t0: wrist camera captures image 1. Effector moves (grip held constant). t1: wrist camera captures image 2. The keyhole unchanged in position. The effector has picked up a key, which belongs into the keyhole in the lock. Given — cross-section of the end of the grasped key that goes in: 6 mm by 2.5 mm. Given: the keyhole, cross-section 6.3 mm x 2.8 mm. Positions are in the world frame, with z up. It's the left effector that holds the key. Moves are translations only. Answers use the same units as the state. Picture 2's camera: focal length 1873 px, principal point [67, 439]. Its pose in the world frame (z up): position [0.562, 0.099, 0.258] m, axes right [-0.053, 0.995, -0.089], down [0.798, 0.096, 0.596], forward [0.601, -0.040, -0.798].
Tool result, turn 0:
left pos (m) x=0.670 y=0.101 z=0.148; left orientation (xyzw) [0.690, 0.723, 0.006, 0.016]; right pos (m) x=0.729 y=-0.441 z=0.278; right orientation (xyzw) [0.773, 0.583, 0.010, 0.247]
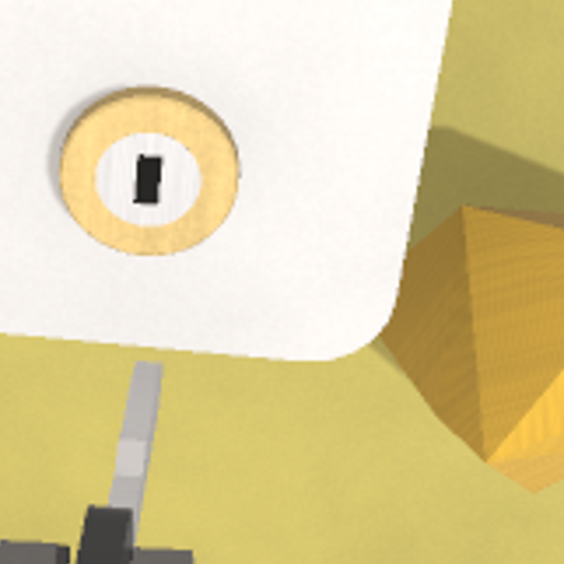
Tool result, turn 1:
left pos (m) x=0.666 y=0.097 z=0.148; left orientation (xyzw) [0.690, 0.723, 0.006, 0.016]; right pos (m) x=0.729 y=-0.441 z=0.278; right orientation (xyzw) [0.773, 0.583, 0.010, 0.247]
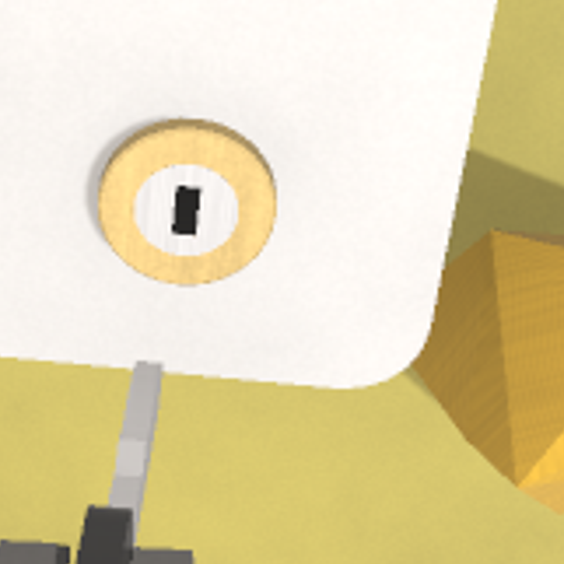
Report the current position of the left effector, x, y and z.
x=0.666 y=0.097 z=0.148
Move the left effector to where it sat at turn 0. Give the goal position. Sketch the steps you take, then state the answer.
Now at x=0.666 y=0.097 z=0.148
Move by x=0.004 y=0.004 z=0.000
x: 0.666 + 0.004 = 0.670
y: 0.097 + 0.004 = 0.101
z: 0.148 + 0.000 = 0.148
Answer: x=0.670 y=0.101 z=0.148
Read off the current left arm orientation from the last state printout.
[0.690, 0.723, 0.006, 0.016]
